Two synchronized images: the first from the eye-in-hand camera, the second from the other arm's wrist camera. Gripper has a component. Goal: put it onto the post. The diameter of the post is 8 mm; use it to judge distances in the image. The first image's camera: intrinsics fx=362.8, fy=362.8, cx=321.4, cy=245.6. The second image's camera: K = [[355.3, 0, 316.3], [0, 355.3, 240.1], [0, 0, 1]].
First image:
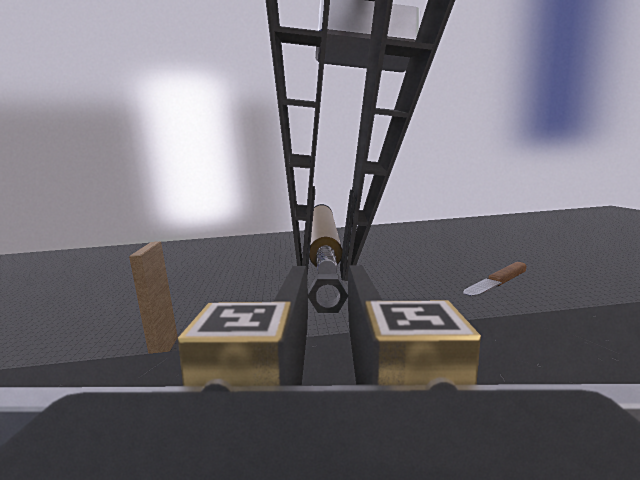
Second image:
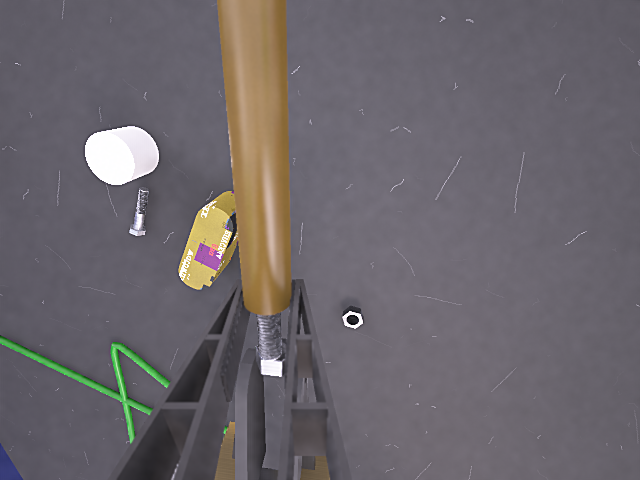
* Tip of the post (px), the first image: [327, 269]
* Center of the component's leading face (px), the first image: [327, 289]
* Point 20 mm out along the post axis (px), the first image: [329, 289]
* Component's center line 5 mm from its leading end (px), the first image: [327, 294]
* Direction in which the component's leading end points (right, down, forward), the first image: [0.01, -0.21, 0.98]
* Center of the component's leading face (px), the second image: [275, 348]
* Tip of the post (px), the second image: [270, 353]
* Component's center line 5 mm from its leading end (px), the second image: [275, 359]
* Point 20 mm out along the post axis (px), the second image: [272, 394]
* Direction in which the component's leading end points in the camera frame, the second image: [0.05, -0.92, -0.39]
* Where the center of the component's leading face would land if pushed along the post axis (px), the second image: [275, 339]
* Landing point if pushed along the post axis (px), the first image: [327, 286]
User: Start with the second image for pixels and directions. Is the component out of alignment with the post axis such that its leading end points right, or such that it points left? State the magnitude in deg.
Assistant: 2° right
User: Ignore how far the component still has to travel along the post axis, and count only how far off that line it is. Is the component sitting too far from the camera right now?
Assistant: Yes
